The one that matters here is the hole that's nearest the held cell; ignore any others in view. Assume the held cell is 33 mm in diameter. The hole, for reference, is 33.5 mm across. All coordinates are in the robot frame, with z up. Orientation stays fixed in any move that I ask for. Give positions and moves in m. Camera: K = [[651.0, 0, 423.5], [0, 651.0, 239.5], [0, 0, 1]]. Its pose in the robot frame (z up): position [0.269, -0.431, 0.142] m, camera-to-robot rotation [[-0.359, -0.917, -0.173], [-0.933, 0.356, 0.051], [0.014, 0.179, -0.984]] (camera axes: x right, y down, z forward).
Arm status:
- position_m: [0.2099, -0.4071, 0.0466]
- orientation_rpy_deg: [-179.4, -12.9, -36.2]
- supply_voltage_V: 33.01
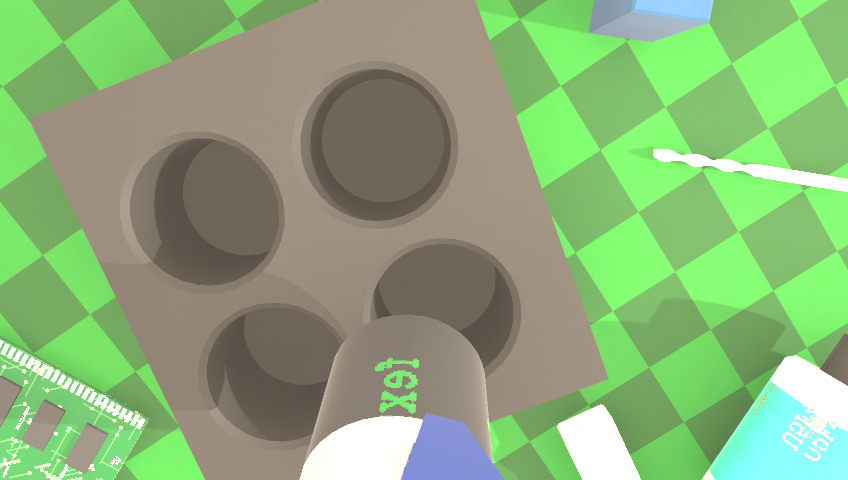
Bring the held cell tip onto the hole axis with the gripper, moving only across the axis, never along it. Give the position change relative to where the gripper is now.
[0.0071, -0.0111, 0.0000]
